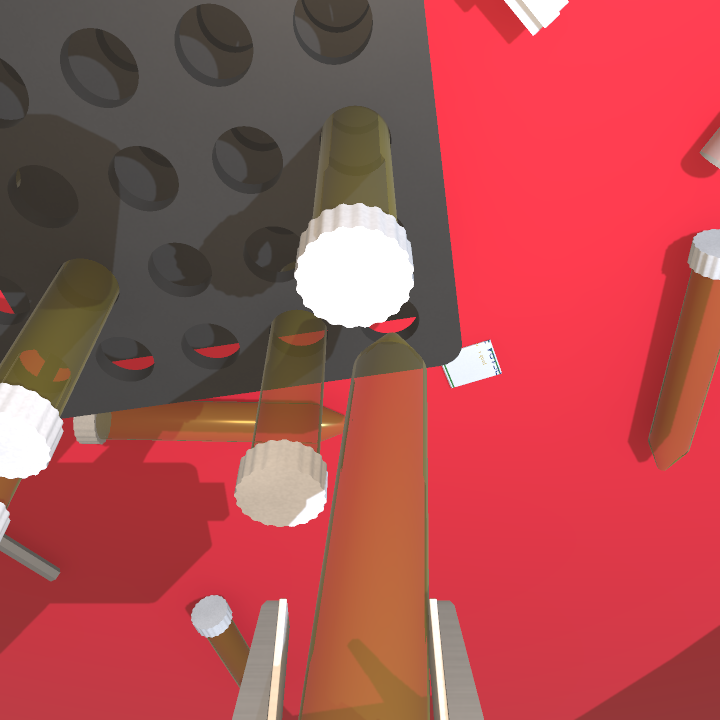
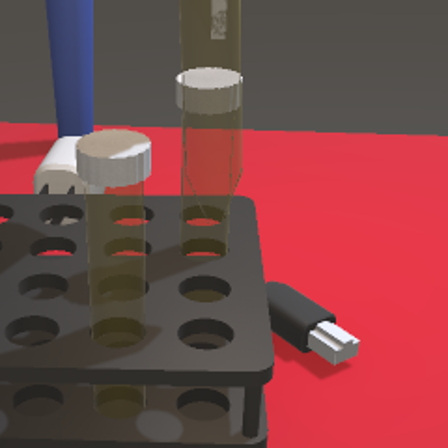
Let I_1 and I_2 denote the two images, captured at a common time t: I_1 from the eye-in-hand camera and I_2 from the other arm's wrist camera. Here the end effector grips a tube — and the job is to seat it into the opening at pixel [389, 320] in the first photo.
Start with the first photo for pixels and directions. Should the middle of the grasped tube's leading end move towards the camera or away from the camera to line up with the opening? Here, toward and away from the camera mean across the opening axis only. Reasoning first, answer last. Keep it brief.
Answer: The first photo: leading end at [392, 339], opening at [389, 320]
The second photo: leading end at [214, 221], opening at [205, 333]
Let g be the gap along the axis, d the offset away from the first photo's camera, and s the offset to the right in the first photo
s ≈ 0.4 mm
In the first photo it looks 4.5 mm out along the axis: 0.58 g + 0.81 d = 4.5
In the second photo it looks 32.8 mm out along the axis: 0.83 g - 0.55 d - 0.04 s = 32.8
Solving: g = 29.3 mm, d = -15.4 mm
So: Away

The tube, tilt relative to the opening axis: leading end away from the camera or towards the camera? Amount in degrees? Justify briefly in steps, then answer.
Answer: If it were straight, the tube would be seen about 37° from end-on
It's seen about 30° from end-on
Its rear end leans 37 - 30 = 7° towards the camera, so its leading end points away from the camera
So: 7° away

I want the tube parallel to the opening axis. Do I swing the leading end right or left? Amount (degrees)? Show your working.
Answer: Leading end at [392, 339]
50 mm back along its center line: [381, 485]
If it were straight, that would be at [402, 509]
The difference has a component of 19.5 px left
At about 5.7 px/mm, that's 19.5 / 5.7 = 3.4 mm
Its rear end leans asin(3.4 / 50) = 4° that way, so its leading end points right
So: 4° left
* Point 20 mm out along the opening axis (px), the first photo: [391, 366]
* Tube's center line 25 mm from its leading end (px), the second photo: [212, 137]
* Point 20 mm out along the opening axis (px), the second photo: [207, 275]
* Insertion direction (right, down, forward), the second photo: [0.04, 0.83, 0.55]
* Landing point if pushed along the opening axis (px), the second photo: [211, 306]
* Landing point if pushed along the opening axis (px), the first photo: [388, 273]
